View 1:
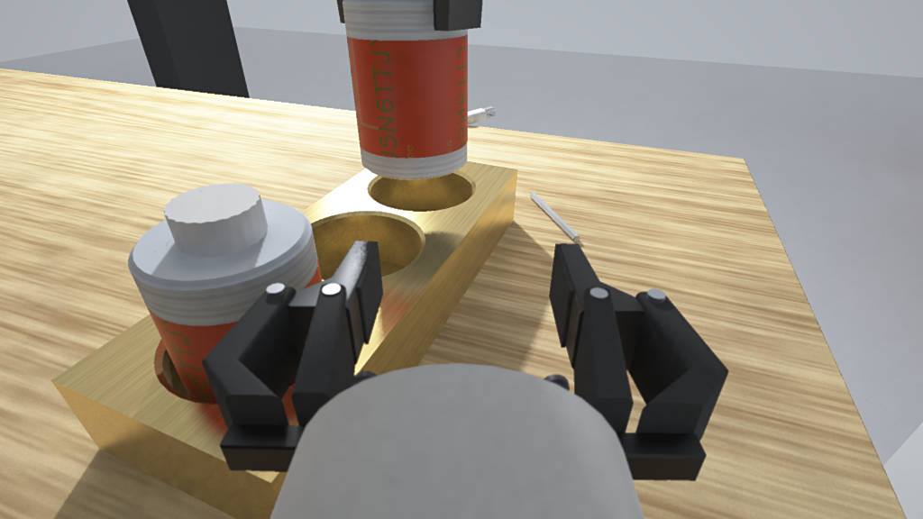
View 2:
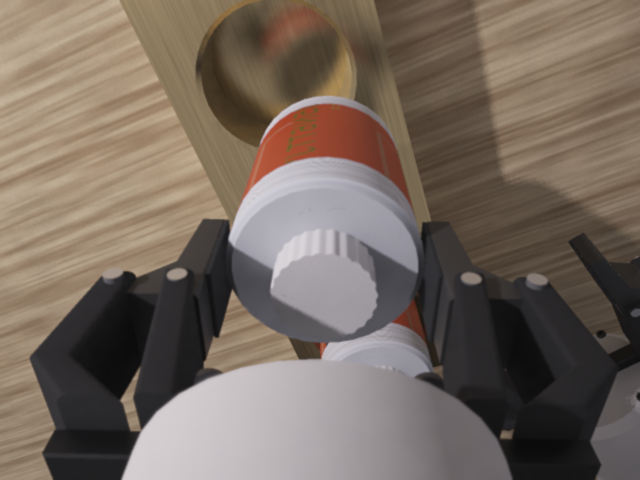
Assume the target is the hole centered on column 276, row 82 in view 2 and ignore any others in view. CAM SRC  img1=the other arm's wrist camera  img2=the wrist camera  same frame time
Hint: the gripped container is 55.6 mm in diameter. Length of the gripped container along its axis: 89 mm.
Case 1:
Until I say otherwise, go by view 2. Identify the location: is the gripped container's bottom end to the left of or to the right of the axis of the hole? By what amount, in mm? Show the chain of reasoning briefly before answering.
Leading end at (327, 163), hole at (276, 82)
Gap along the axis ≈ 28.7 mm
Pushed straight in, it lands at (325, 136)
Its miss has a component of 49.5 px right
Scale that way ≈ 2.31 px/mm
Offset = 49.5 / 2.31 = 21.4 mm
Final answer: 21.4 mm right
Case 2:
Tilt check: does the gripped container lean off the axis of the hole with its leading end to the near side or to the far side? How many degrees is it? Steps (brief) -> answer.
Leading end at (327, 163)
50 mm back along its center line: (325, 224)
If it were straight, that would be at (333, 228)
The difference has a component of 3.4 px to the near side
At about 2.67 px/mm, that's 3.4 / 2.67 = 1.3 mm
Its tail end leans asin(1.3 / 50) = 1° that way, so its leading end points to the far side
Final answer: 1° to the far side
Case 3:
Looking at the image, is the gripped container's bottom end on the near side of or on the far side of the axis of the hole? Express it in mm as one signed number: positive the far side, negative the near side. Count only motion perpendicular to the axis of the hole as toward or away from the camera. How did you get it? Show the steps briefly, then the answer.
View 2: leading end at (327, 163), hole at (276, 82)
View 1: leading end at (415, 162), hole at (421, 186)
Let g be the gap along the axis, d the offset away from view 2's camera, and s the offset to the right in view 2
s ≈ 21.4 mm
In view 2 it looks 27.3 mm out along the axis: 0.28 g + 0.95 d - 0.16 s = 27.3
In view 1 it looks 12.6 mm out along the axis: 0.91 g - 0.28 d - 0.31 s = 12.6
Solving: g = 28.5 mm, d = 23.9 mm
Final answer: 23.9
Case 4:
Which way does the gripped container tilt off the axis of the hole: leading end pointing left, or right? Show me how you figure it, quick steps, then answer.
Leading end at (327, 163)
50 mm back along its center line: (325, 224)
If it were straight, that would be at (333, 228)
The difference has a component of 7.7 px left
At about 3.11 px/mm, that's 7.7 / 3.11 = 2.5 mm
Its tail end leans asin(2.5 / 50) = 3° that way, so its leading end points right
Final answer: Right
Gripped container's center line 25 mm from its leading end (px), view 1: (412, 114)
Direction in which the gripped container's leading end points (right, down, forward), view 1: [0.00, 0.86, 0.51]
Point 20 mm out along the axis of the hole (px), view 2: (274, 96)
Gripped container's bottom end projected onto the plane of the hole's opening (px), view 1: (417, 210)
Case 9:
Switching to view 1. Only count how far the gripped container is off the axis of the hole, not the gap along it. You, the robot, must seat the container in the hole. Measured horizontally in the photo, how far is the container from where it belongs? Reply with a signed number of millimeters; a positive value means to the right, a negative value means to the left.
-3.3 mm
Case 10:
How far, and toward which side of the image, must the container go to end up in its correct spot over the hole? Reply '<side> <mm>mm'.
right 3.3mm
